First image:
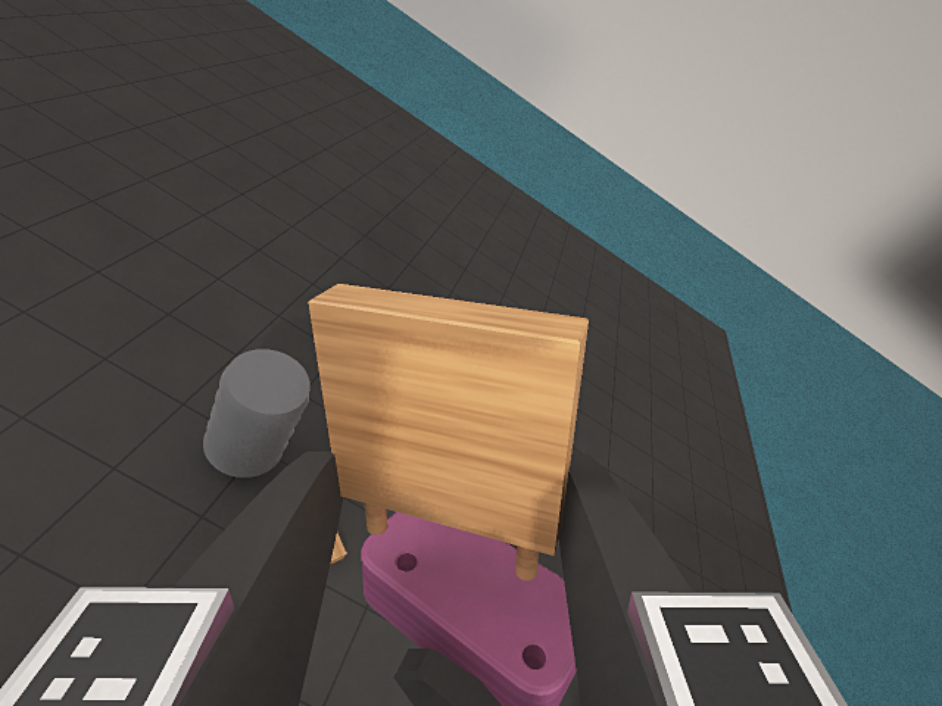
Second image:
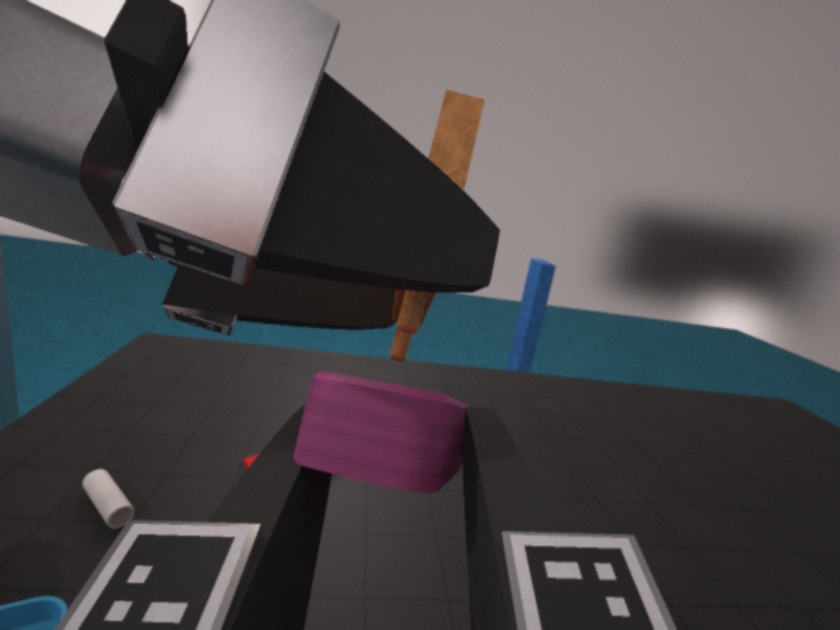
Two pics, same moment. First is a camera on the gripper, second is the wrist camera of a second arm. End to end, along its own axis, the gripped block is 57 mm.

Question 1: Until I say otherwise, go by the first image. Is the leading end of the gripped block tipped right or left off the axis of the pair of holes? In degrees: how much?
Right, 4°
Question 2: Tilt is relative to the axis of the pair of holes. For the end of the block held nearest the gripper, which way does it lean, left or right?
left
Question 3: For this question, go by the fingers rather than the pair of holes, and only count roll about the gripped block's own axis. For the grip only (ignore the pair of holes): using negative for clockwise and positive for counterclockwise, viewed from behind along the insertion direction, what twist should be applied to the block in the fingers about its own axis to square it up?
19°
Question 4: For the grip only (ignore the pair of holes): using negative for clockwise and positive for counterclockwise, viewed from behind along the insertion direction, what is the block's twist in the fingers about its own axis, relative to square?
-19°
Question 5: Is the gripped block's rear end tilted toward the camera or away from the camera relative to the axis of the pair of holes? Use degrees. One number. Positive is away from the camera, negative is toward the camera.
4
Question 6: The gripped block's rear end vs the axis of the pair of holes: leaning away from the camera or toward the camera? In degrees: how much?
Away, 4°
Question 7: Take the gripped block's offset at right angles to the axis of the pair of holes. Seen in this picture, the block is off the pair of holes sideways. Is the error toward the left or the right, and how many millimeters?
Toward the left, 5.0 mm
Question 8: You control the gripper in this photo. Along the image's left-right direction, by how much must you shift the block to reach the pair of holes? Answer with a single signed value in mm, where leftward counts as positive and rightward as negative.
-5.0 mm
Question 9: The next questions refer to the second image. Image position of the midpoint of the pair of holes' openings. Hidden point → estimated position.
[375, 385]
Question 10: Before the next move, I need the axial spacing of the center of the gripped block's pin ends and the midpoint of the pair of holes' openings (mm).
10.2 mm
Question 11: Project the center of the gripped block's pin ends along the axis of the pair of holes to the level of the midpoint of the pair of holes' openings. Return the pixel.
[392, 389]
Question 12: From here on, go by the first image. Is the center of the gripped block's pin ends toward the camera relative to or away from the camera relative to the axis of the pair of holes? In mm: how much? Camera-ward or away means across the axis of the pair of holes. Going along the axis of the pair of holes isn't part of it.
Away, 5.7 mm
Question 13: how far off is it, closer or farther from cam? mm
farther, 5.7 mm
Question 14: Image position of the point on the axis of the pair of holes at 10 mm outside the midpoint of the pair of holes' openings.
[469, 576]
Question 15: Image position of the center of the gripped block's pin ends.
[448, 550]
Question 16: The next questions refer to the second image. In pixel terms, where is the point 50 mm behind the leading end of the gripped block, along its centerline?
[443, 174]
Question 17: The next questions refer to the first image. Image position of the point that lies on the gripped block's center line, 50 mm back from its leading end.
[444, 345]
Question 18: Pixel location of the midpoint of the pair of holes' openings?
[466, 604]
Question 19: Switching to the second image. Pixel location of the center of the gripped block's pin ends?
[401, 347]
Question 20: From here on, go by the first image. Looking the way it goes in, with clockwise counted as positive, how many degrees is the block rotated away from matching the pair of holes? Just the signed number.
-16
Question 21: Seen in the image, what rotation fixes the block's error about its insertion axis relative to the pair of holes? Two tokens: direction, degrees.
clockwise 16
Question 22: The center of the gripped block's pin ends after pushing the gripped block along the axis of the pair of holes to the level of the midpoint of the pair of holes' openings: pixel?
[446, 578]
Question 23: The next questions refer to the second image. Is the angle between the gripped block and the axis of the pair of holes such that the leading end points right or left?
Left
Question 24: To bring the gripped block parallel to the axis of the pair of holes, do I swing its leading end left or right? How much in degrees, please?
Right, 2°
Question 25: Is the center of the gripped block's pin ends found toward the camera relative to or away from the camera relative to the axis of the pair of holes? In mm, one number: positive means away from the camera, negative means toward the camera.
6.4
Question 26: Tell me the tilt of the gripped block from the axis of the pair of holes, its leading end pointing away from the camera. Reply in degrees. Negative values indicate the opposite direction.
-5
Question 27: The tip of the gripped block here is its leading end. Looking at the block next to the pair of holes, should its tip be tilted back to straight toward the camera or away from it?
Its tip should be tilted back away from the camera.
